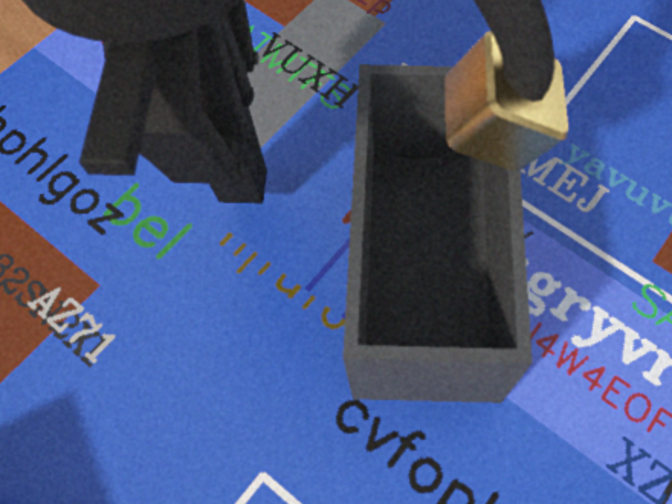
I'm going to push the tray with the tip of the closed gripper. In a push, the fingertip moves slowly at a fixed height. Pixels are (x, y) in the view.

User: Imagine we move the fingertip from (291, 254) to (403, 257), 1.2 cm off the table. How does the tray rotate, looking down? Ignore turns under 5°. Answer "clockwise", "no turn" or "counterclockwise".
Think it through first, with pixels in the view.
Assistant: In the view, it goes mostly right.
The center of mass is at (431, 241). Projected to the push's height, it's at (429, 255).
The push's line passes through the center of mass.
Pushing right, through the center of mass, slides it with almost no turn.
Answer: no turn
